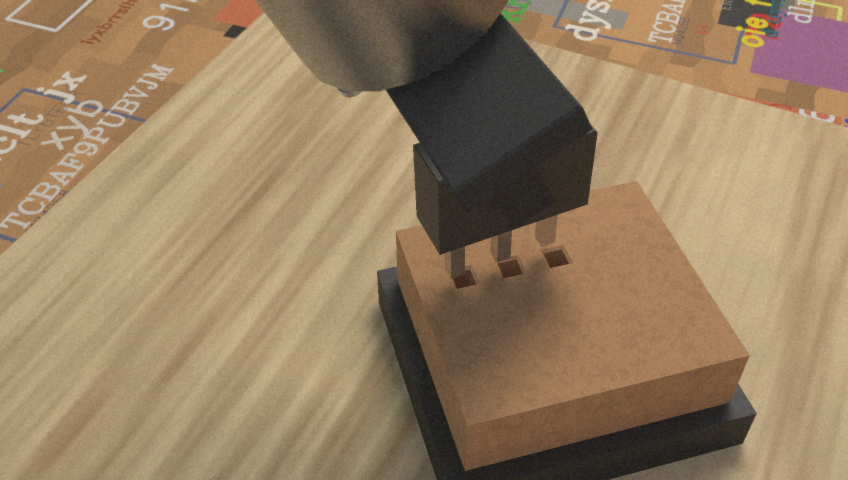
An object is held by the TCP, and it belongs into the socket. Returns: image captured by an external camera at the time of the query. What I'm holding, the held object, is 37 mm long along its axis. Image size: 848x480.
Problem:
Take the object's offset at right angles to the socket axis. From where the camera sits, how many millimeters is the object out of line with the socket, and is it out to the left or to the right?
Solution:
3 mm, to the left
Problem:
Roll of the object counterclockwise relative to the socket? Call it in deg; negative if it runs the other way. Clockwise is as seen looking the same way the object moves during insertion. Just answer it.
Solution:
+7
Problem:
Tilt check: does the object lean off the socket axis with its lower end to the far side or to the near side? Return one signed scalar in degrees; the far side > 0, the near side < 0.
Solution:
+1
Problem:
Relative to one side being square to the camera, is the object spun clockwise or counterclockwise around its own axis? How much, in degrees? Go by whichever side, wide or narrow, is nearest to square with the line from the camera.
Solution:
counterclockwise, 28 deg
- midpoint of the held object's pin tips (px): [500, 255]
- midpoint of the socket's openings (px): [510, 266]
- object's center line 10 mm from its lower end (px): [501, 226]
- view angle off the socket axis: 42 deg
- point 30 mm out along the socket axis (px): [519, 176]
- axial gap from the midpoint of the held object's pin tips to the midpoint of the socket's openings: 5 mm
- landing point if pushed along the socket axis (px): [499, 269]
